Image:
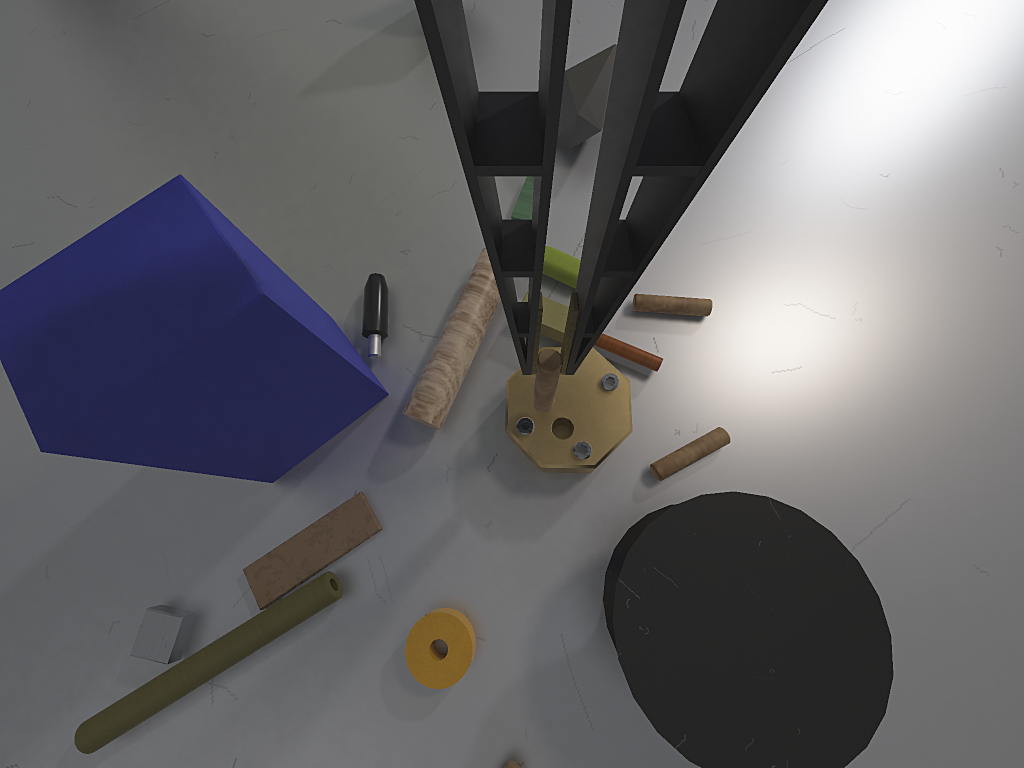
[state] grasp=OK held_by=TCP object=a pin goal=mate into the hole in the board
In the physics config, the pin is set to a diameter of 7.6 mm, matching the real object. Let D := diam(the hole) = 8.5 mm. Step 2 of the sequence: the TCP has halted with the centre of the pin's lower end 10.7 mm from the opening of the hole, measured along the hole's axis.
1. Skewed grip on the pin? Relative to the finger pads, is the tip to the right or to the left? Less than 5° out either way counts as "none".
none
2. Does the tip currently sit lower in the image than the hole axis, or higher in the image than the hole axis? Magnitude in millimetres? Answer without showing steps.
7.1 mm higher
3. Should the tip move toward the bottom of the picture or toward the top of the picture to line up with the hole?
Down
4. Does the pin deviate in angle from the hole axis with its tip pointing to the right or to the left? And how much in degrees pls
3.9° left
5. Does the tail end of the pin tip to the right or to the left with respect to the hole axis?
Right
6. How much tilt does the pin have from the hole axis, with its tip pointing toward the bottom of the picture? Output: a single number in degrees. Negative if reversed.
9.7
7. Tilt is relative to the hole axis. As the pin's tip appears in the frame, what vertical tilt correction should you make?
Tip tilted up
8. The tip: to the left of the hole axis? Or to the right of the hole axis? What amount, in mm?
7.2 mm left
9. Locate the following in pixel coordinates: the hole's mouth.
(562, 428)
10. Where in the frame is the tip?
(543, 403)
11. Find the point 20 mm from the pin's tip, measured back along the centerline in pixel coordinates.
(546, 378)
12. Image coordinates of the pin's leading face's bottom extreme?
(543, 411)
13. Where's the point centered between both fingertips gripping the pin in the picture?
(547, 366)
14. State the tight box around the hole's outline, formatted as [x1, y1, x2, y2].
[551, 417, 573, 439]
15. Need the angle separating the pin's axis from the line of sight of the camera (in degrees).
24.4
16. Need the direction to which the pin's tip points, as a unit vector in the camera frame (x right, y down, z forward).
[0.01, 0.44, 0.90]
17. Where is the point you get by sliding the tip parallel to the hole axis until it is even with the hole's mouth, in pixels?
(543, 410)
